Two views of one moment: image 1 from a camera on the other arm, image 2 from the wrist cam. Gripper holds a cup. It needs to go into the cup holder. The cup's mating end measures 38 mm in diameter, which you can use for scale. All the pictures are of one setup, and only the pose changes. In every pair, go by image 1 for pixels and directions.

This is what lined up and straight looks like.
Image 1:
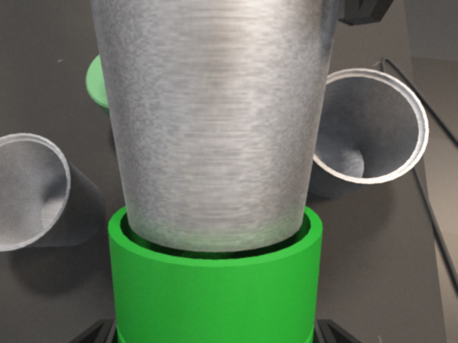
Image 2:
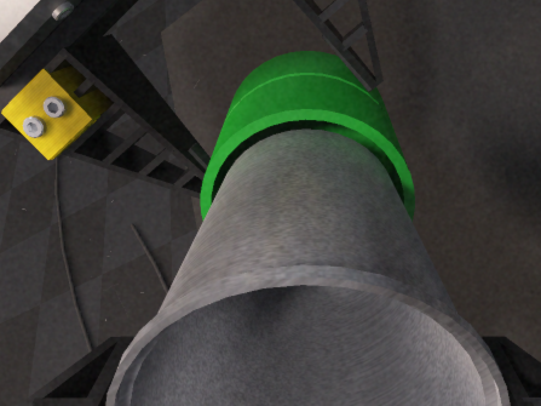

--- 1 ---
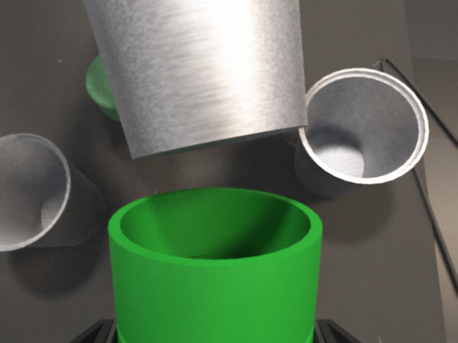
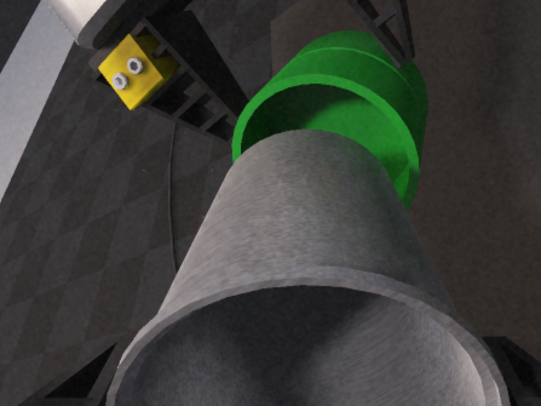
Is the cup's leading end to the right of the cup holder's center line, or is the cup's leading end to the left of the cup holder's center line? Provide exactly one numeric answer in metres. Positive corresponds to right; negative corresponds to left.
0.001
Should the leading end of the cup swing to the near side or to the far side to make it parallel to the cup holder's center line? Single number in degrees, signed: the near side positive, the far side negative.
-10
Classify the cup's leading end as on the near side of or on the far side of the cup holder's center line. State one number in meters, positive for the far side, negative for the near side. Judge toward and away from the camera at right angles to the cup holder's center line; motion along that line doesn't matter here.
0.002
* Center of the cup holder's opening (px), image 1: (215, 215)
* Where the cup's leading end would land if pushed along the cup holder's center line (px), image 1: (219, 211)
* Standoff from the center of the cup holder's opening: 0.016 m

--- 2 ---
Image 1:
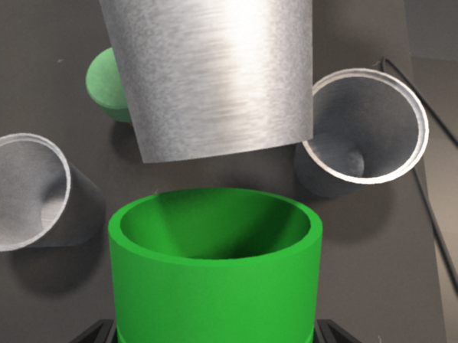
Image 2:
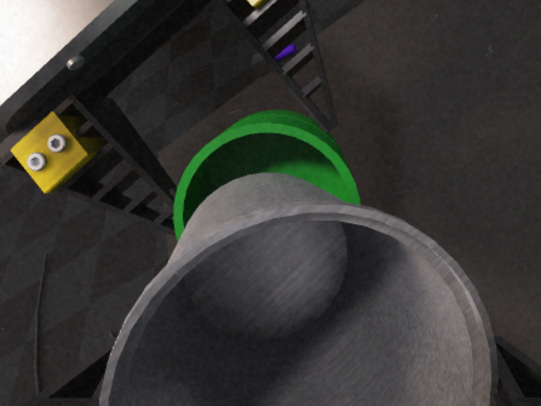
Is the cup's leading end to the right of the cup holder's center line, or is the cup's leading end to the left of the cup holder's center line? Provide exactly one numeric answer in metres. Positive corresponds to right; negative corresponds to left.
0.003
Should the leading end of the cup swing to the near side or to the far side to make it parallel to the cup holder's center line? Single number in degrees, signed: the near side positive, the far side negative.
-7
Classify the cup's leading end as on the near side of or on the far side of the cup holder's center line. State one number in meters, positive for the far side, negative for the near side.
0.005
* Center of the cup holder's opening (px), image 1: (215, 215)
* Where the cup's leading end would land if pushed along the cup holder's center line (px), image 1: (226, 208)
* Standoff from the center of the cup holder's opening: 0.014 m

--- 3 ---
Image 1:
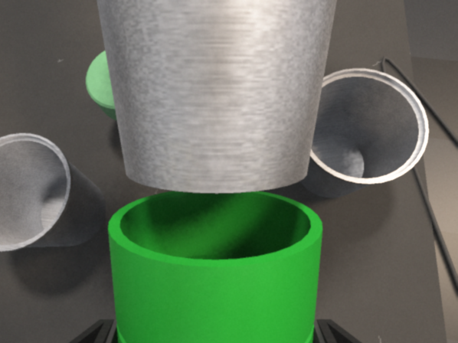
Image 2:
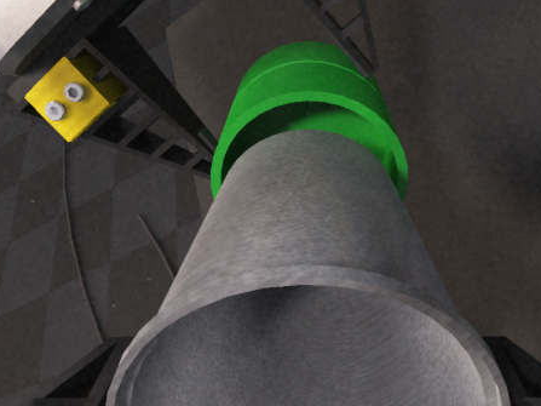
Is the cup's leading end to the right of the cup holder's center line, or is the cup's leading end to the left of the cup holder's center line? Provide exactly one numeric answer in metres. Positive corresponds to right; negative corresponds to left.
0.000
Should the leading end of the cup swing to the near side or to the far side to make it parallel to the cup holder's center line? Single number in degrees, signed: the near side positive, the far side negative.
0
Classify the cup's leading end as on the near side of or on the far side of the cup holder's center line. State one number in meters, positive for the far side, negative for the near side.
0.000
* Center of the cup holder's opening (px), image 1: (215, 215)
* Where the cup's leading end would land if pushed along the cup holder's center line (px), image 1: (216, 215)
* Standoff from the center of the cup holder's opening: 0.011 m
